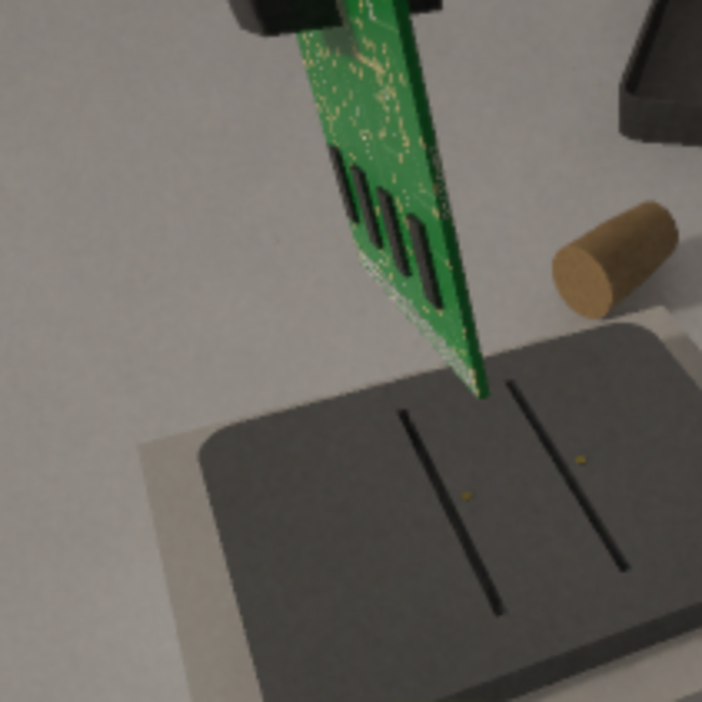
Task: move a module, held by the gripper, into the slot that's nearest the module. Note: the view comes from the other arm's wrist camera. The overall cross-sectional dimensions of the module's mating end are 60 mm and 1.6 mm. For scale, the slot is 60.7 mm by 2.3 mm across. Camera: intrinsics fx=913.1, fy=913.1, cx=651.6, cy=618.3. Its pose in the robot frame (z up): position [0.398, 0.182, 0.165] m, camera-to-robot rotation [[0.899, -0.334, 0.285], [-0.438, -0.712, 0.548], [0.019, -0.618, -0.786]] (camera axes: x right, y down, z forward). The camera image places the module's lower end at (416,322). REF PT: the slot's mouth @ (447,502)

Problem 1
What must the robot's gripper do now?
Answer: Tilt the module's tail end 2° right and 11° closer to the camera, pivoting on its bottom. Turn it 3° clockwise, as seen from its tail end. Move the module 1.4 mm left and 2.8 mm farther from the camera. Then slide it straight in.
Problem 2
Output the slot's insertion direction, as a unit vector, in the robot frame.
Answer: [0.00, 0.00, -1.00]
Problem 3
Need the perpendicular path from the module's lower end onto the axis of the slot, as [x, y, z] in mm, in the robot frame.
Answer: [-0.9, 3.0, 0.0]
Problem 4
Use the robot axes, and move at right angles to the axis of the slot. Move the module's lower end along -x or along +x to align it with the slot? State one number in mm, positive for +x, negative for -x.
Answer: -0.9
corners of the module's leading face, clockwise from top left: (362,267), (371,265), (488,394), (477,397)
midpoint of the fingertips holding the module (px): (338,19)
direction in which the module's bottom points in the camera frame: [0.07, 0.74, 0.66]
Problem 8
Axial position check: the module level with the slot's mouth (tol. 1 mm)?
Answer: no
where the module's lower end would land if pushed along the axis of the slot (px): (456,511)
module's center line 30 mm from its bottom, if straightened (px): (374,119)
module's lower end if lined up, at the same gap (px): (405,313)
